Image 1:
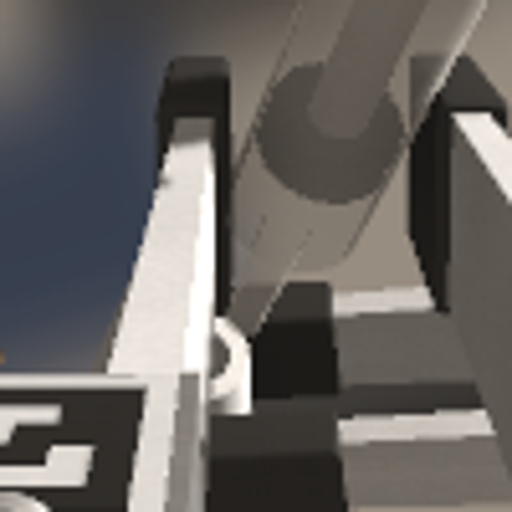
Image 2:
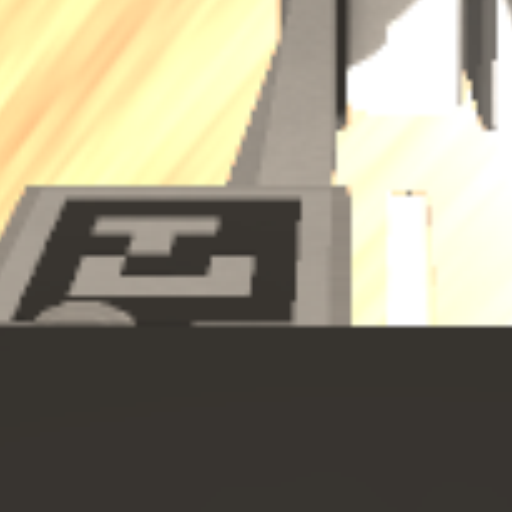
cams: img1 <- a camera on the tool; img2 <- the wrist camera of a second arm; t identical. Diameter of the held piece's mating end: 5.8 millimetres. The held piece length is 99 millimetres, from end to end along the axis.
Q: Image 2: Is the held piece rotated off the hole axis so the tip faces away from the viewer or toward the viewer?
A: Away
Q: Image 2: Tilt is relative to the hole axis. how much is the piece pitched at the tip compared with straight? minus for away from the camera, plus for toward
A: -15°
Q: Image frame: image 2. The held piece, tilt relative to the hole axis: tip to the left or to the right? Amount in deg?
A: Left, 1°
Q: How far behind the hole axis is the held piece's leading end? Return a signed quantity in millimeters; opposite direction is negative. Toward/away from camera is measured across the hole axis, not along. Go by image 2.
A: -5.8
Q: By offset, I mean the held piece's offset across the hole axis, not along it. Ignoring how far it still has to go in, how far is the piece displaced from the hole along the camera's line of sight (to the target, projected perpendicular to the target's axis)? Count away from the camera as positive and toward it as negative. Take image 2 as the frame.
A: -5.8 mm
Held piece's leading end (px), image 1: [242, 320]
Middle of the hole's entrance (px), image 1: [200, 356]
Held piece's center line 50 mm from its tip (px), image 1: [358, 69]
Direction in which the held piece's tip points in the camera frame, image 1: [-0.22, 0.64, 0.74]
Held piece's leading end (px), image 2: [409, 193]
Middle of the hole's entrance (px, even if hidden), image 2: [405, 100]
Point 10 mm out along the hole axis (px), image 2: [405, 183]
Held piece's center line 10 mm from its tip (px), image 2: [410, 284]
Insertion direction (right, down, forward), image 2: [0.00, -0.99, -0.13]
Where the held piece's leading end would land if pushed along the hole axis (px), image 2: [409, 114]
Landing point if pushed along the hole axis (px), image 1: [243, 357]
